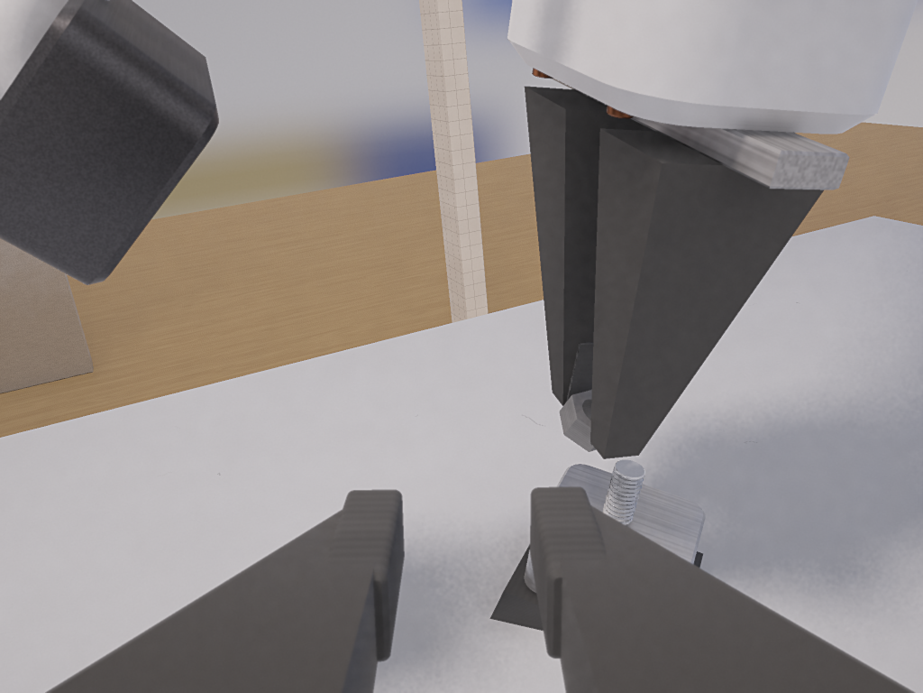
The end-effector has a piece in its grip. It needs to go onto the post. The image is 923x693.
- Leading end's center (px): [583, 429]
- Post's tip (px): [630, 468]
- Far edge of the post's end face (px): [631, 460]
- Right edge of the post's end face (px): [645, 472]
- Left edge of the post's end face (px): [614, 464]
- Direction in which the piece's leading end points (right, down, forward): [-0.42, 0.66, 0.62]
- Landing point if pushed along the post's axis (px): [577, 453]
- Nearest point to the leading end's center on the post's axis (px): [636, 444]
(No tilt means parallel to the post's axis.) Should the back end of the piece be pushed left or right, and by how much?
Left, 21.1°
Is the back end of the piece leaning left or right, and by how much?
Right, 21.1°
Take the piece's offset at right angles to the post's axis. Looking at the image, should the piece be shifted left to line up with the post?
No
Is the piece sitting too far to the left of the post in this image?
Yes
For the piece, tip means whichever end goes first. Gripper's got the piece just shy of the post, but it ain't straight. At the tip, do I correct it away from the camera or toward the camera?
Toward
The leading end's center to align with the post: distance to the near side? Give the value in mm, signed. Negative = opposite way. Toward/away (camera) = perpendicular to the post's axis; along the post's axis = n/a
0.4
